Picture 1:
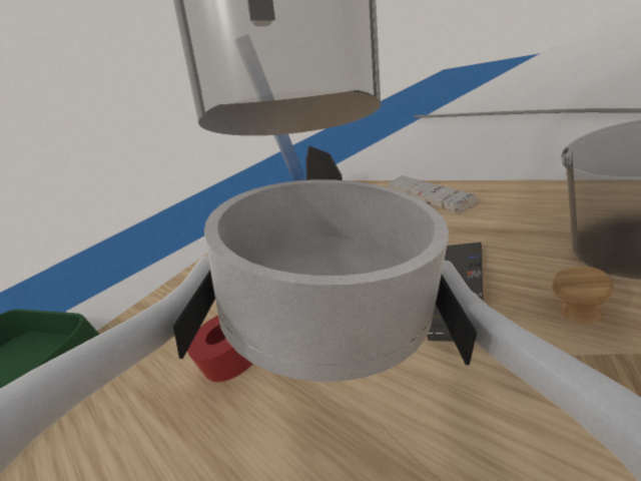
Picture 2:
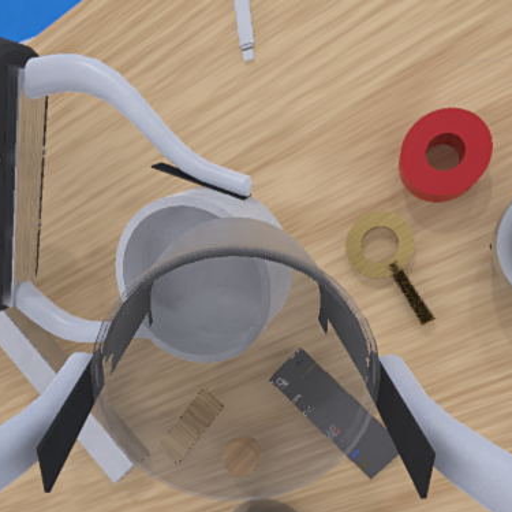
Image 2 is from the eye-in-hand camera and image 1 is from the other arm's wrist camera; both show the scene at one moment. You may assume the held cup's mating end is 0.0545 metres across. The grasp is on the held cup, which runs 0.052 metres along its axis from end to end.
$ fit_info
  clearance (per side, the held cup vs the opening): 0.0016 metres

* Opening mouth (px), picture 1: (326, 217)
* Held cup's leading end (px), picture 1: (291, 118)
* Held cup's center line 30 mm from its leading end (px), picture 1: (278, 12)
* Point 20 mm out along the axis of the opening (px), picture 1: (327, 143)
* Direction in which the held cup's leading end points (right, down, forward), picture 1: [0.12, 0.98, 0.15]
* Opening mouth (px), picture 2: (188, 284)
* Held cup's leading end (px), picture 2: (234, 305)
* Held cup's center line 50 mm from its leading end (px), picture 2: (234, 384)
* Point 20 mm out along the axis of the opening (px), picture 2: (161, 303)
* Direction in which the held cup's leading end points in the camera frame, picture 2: [0.03, -0.40, 0.91]
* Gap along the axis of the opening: 21.7 mm
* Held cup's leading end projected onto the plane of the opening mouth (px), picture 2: (258, 284)
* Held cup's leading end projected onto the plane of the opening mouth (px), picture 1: (293, 185)
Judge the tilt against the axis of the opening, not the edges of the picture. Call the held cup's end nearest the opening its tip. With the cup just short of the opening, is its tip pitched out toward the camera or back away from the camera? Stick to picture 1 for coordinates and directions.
Out toward the camera
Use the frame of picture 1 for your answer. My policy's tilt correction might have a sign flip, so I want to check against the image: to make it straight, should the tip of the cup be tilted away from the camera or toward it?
The tip should be tilted away from the camera.
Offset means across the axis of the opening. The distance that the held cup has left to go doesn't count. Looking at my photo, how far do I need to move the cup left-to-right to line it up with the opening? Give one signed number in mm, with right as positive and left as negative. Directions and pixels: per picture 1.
+9.8 mm
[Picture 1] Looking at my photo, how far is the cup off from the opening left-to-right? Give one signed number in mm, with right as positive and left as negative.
-9.8 mm
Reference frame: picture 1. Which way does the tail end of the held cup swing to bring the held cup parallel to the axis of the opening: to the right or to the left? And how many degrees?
Right, 6 degrees
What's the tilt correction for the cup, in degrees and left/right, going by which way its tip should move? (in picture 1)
6° left
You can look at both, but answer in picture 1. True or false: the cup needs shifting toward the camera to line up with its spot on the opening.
True
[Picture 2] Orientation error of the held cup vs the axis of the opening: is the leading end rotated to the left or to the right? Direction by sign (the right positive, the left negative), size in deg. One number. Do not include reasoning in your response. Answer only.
-22
